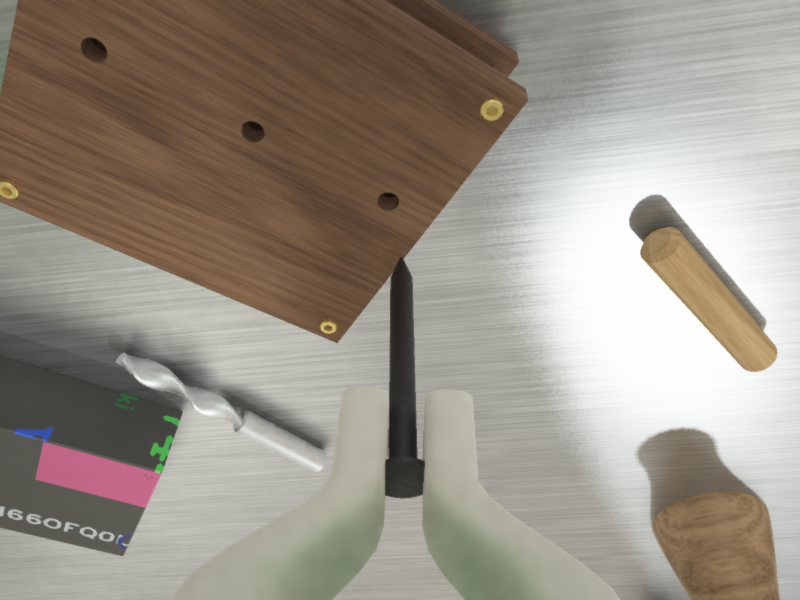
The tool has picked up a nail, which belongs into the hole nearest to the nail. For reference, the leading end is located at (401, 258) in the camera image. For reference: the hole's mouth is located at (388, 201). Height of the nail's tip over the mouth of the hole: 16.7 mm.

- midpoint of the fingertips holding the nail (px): (406, 413)
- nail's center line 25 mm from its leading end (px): (402, 340)
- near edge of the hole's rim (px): (388, 192)
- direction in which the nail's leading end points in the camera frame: [-0.01, -0.68, 0.73]
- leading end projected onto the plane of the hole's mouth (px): (403, 213)
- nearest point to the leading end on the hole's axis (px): (384, 245)
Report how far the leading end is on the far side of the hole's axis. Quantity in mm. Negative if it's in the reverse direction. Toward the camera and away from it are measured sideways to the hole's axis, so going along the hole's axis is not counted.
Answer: 3.2
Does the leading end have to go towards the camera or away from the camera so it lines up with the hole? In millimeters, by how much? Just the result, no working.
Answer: 3.2 mm towards
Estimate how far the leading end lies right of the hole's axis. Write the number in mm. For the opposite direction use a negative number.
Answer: 3.8
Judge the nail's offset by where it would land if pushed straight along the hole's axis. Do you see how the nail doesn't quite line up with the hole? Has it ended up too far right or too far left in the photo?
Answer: It's ended up too far right.
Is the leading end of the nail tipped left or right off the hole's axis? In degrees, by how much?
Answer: 2.0° left
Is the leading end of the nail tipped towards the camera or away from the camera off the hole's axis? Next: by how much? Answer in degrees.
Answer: 0.1° away
